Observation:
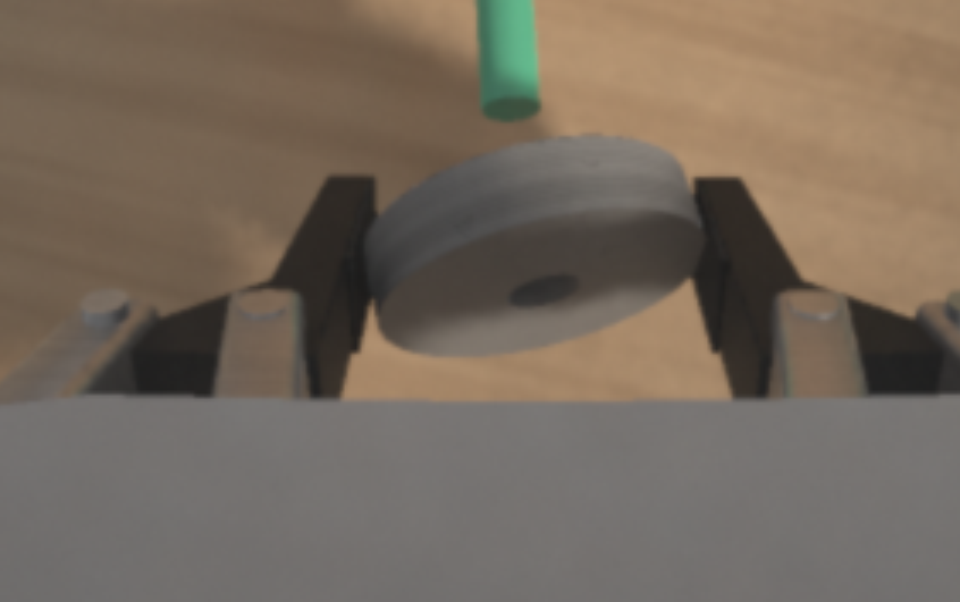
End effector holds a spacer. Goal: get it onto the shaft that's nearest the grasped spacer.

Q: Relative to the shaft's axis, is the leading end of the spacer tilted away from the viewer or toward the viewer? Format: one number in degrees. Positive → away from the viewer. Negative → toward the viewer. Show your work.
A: Leading end at (525, 221)
10 mm back along its center line: (547, 302)
If it were straight, that would be at (531, 307)
The difference has a component of 2.3 px toward the viewer
At about 2.41 px/mm, that's 2.3 / 2.41 = 1.0 mm
Its tail end leans asin(1.0 / 10) = 6° that way, so its leading end points away from the viewer
=> 6
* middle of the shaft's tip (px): (511, 109)
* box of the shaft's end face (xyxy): [481, 96, 540, 121]
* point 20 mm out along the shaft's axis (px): (521, 273)
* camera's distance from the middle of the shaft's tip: 13.8 cm
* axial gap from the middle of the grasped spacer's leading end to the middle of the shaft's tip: 14.0 mm
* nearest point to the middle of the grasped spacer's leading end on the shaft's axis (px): (518, 222)
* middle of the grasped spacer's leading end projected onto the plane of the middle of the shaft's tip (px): (518, 109)
